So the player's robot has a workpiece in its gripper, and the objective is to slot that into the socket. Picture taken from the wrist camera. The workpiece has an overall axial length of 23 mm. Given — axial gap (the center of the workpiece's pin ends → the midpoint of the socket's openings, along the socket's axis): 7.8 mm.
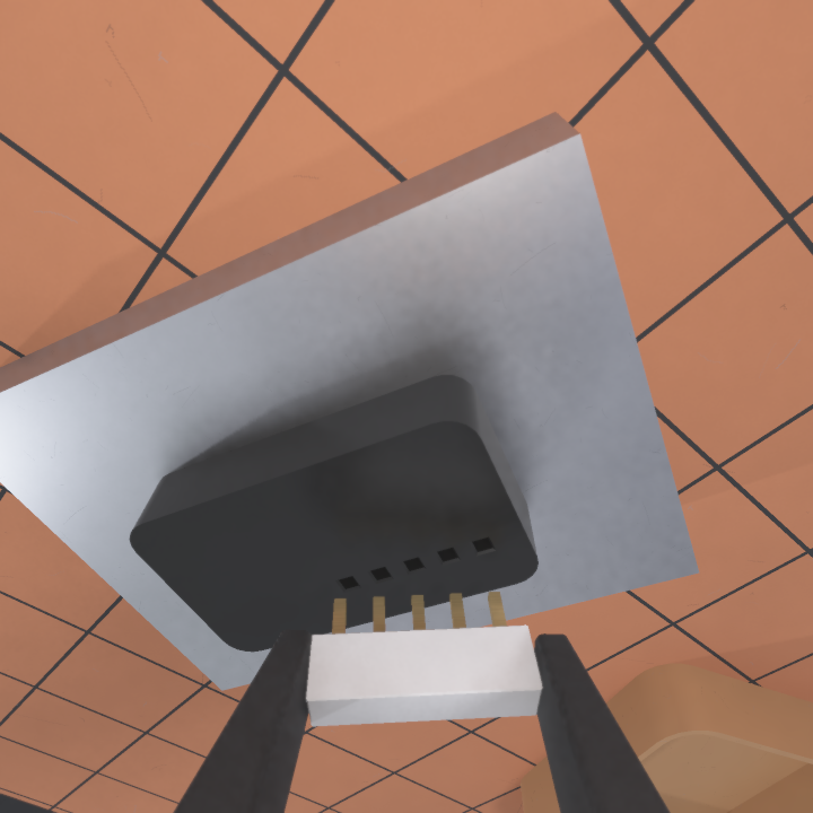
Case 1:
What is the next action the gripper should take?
Tilt the workpiece's back end 4 degrees left, pivoting on its leading end. Roll it 24 degrees counterclockwise, as seen from its back end. Move the workpiece 1.0 mm left and 1.1 mm toward the camera. Then guide it straight in.
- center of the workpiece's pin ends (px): [417, 598]
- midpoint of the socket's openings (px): [413, 566]
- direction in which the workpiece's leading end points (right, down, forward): [-0.04, -0.57, 0.82]
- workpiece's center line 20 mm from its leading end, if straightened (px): [415, 689]
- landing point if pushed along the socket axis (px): [418, 569]
